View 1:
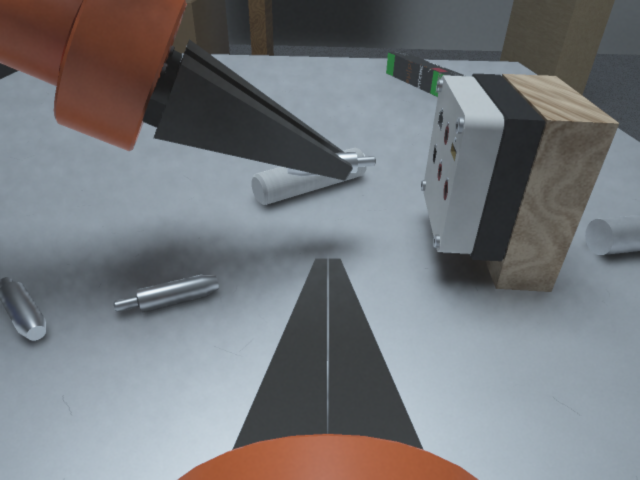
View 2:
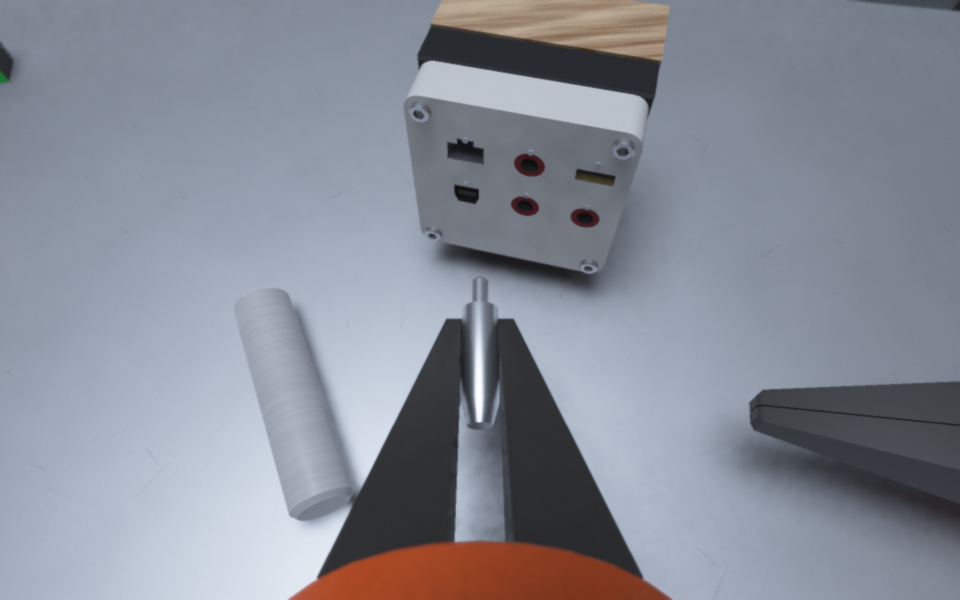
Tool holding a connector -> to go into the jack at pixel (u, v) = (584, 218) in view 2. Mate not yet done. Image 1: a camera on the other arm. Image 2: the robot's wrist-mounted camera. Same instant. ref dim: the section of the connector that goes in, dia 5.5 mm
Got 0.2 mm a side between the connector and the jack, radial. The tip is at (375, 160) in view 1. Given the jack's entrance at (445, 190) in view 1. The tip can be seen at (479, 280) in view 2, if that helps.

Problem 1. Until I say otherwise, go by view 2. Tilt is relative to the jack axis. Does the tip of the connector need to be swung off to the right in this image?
Yes.
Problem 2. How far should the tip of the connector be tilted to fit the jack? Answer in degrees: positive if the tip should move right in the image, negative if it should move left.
+14°
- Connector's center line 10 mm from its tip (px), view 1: (357, 162)
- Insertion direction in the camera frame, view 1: [1.00, 0.06, -0.04]
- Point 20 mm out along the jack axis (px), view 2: (575, 264)
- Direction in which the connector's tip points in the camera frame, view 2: [0.00, -0.87, 0.50]
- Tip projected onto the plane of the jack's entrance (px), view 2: (504, 200)
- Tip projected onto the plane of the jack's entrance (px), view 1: (438, 164)
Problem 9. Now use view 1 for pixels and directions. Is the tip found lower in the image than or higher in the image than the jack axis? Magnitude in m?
Higher, 0.0130 m
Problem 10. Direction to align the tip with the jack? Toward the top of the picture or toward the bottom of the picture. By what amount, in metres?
Down, 0.0130 m
